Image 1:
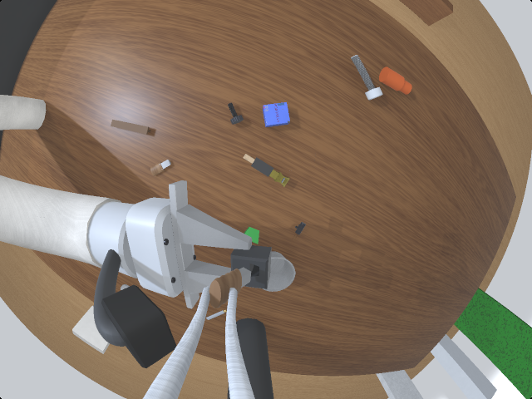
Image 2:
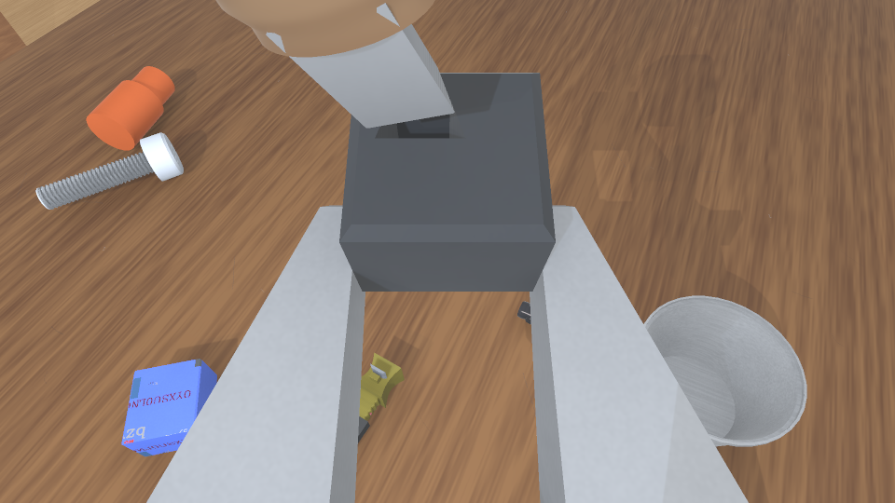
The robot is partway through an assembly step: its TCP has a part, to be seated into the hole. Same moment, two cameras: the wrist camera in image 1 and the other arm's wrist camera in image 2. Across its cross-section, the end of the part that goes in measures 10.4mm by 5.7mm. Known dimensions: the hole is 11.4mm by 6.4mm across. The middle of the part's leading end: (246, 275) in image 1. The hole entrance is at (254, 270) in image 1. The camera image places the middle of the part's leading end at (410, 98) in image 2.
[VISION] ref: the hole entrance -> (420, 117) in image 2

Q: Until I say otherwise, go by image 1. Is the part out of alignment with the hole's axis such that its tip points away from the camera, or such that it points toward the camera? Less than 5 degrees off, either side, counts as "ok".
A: Away
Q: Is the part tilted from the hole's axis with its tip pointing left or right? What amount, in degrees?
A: Right, 16 degrees
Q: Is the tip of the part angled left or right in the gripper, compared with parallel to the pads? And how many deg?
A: Right, 23 degrees
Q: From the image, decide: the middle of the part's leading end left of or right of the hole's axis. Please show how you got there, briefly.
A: Tip at (246, 275), hole at (254, 270)
Gap along the axis ≈ 7.6 mm
Pushed straight in, it lands at (249, 269)
Its miss has a component of 5.2 px left
Scale that way ≈ 1.5 px/mm
Offset = 5.2 / 1.5 = 3.5 mm
Final answer: Left
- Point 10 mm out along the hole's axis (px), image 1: (251, 279)
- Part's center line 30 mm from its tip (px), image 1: (222, 289)
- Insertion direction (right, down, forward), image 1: [0.14, -0.24, 0.96]
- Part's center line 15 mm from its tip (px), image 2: (344, 14)
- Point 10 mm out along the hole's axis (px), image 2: (416, 59)
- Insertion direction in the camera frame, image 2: [0.00, 0.40, 0.92]
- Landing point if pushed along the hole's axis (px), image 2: (414, 139)
